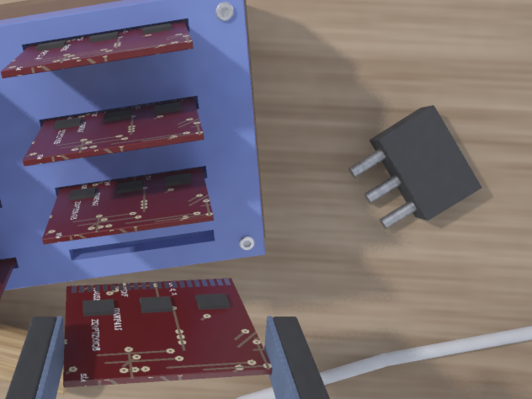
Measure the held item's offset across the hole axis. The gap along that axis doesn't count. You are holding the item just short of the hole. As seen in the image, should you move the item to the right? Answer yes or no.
No
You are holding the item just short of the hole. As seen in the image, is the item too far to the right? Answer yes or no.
Yes
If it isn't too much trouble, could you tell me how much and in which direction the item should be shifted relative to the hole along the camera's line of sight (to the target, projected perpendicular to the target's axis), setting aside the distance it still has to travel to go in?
4.6 mm away from the camera
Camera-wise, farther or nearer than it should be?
Nearer
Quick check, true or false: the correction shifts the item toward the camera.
False
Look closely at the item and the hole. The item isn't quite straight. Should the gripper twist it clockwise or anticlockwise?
anticlockwise
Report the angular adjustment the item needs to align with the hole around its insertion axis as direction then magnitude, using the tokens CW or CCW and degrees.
CCW 9
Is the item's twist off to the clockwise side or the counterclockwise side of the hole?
clockwise
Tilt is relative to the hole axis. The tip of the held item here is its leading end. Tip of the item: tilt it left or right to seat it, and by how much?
Right by 6°
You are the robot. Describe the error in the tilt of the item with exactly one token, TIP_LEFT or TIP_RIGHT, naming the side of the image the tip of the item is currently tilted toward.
TIP_LEFT
